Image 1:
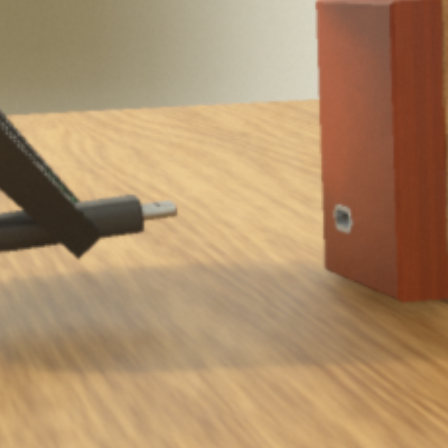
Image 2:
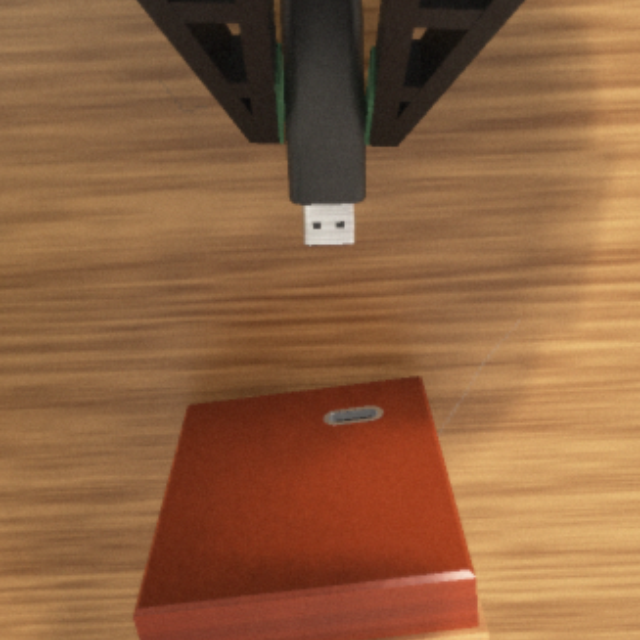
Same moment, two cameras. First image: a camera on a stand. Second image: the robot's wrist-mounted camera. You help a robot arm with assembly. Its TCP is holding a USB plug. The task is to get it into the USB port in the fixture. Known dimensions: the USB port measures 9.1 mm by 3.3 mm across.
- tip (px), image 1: (174, 208)
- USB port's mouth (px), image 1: (342, 218)
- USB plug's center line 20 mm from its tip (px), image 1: (74, 222)
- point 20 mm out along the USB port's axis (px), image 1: (247, 225)
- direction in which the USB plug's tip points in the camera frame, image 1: [0.98, -0.14, 0.14]
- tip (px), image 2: (329, 244)
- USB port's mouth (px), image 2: (353, 415)
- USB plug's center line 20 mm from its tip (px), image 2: (324, 113)
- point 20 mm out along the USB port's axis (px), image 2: (340, 317)
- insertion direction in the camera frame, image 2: [0.13, 0.88, 0.46]
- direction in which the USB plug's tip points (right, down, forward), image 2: [0.03, 0.92, 0.38]
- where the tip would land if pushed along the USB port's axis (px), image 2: (354, 428)
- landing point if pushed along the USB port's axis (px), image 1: (342, 196)
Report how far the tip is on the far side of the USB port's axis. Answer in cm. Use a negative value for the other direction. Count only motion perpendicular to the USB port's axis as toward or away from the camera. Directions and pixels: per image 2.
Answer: -0.45
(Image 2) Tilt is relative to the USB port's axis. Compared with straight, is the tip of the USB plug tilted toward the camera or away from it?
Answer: The tip is tilted 5° toward the camera.
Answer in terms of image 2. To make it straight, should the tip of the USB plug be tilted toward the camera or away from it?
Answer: The tip should be tilted 5° away from the camera.
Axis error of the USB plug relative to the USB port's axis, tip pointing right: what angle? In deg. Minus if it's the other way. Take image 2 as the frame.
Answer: -6
